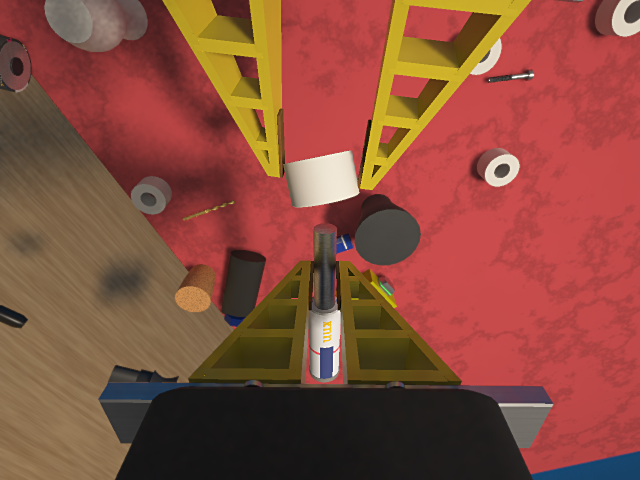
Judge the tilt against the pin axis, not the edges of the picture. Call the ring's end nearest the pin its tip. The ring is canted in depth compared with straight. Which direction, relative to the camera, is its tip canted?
Toward the camera

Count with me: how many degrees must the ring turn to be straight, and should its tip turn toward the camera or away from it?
16 degrees, away from the camera.

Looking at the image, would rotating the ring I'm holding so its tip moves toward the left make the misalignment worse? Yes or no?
No

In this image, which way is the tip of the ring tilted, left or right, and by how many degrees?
Right, 11 degrees

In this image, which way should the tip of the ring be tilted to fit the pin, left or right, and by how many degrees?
Left, 11 degrees

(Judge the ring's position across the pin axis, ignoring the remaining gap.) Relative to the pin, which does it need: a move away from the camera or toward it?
toward
